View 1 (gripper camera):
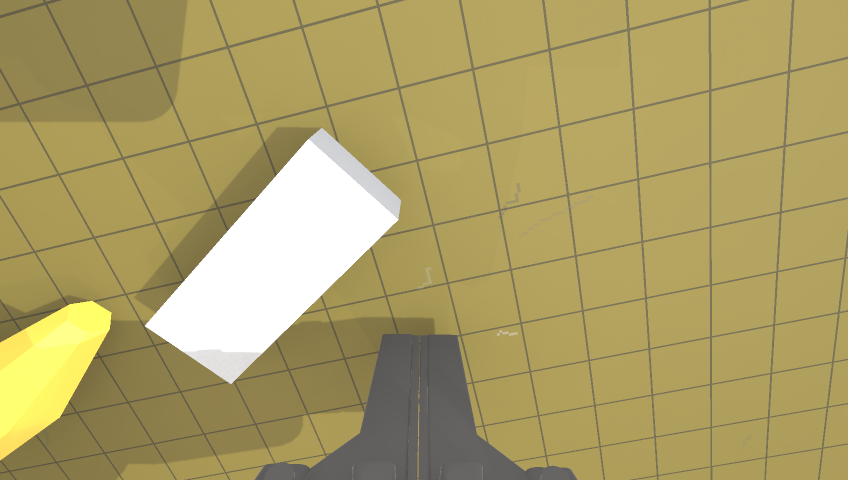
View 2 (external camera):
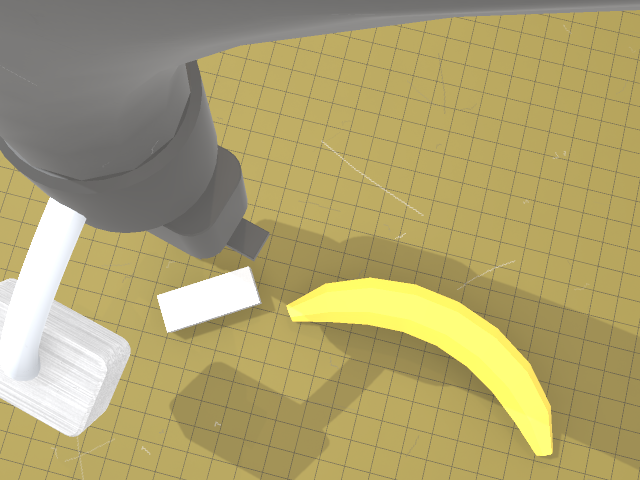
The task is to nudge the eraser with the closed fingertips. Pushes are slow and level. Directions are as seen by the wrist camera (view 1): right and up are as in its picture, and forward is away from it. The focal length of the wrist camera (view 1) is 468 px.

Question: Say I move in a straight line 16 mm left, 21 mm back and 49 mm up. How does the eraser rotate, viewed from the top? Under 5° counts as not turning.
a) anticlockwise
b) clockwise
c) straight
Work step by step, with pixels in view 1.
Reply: The push goes from (419, 361) to (338, 137).
In view 1, it goes mostly up.
The center of mass is at (274, 262).
The push's line passes right of the center of mass.
Pushing up, right of the center of mass, turns it counterclockwise.
Answer: a
